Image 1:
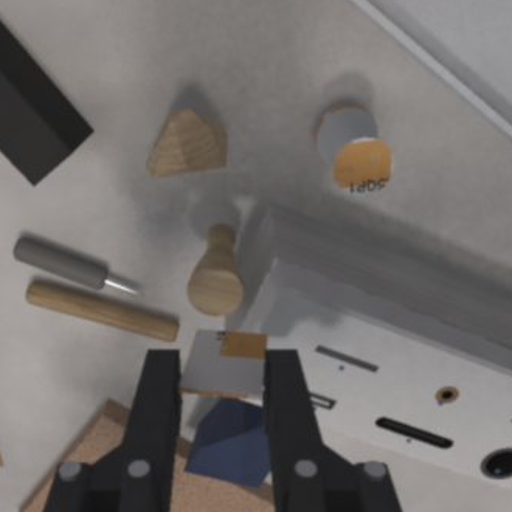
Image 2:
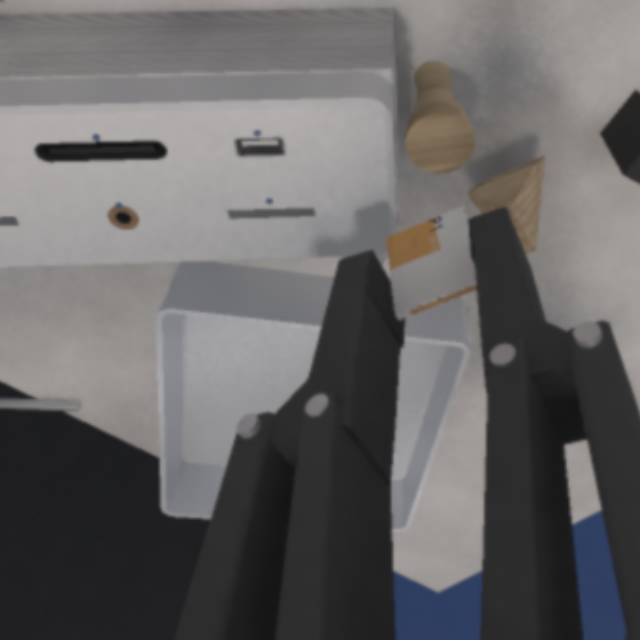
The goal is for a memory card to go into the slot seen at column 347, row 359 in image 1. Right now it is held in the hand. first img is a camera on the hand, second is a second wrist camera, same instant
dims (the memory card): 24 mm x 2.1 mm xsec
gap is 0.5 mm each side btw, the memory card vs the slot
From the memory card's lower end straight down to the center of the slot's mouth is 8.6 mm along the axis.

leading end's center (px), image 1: (232, 333)
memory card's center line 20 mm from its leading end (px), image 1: (224, 369)
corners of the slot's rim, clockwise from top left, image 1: (318, 344), (379, 366), (375, 373), (314, 351)
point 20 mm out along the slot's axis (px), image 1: (356, 395)
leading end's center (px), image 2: (426, 223)
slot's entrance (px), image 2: (271, 213)
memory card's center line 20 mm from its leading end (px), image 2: (435, 268)
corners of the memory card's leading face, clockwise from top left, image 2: (385, 237), (464, 204), (466, 210), (388, 242)
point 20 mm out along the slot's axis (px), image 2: (259, 256)
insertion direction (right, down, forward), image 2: [-0.05, -0.56, 0.83]
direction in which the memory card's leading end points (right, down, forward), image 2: [-0.14, -0.54, 0.83]
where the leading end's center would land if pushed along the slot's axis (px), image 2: (425, 206)
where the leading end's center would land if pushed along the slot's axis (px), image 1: (233, 319)
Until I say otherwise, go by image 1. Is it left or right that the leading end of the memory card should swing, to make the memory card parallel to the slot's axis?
left
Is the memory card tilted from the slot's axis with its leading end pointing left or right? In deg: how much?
5° right
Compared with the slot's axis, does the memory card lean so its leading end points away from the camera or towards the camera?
away
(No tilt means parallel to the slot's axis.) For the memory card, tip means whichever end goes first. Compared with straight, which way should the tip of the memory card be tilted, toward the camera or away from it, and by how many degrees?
Toward the camera, 2°
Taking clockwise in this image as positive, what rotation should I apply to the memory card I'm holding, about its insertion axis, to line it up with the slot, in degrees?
+22°
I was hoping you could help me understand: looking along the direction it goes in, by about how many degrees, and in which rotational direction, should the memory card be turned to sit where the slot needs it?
22° clockwise
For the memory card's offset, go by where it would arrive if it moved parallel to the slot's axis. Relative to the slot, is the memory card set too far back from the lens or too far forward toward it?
Too far forward toward the lens, 22 mm.
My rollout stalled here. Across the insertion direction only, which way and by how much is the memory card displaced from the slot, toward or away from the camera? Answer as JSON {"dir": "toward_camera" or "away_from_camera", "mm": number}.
{"dir": "toward_camera", "mm": 22}
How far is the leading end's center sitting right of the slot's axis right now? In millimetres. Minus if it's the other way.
-39
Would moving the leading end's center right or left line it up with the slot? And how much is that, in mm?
39 mm right
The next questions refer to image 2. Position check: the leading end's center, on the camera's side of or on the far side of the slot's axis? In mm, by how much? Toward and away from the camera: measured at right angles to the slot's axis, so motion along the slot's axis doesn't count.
8 mm to the camera's side
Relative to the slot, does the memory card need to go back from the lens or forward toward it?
Back from the lens, 8 mm.
